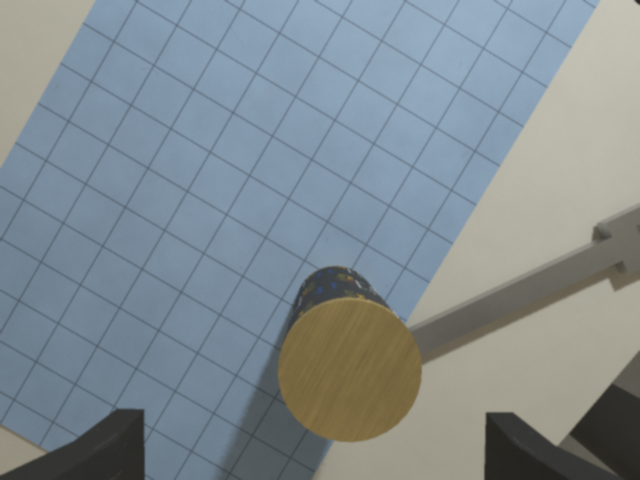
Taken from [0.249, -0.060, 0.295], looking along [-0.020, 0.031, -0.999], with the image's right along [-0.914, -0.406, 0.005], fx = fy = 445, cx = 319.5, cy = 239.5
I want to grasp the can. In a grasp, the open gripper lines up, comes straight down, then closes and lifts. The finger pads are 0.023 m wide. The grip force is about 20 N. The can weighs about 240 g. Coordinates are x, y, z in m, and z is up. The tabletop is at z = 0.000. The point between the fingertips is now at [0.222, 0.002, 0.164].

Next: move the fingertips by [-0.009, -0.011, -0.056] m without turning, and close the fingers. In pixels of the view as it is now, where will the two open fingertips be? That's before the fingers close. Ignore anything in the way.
[224, 364] and [463, 367]

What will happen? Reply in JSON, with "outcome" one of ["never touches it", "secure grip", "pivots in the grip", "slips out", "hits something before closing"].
{"outcome": "secure grip"}

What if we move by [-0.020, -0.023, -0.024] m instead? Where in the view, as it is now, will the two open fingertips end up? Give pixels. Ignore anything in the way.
[248, 374] and [536, 377]

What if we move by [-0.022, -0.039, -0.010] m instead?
[268, 348] and [585, 351]

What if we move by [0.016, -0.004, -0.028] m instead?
[138, 379] and [420, 382]

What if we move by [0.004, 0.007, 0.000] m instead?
[121, 461] and [461, 464]

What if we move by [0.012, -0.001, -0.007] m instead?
[119, 419] and [443, 421]
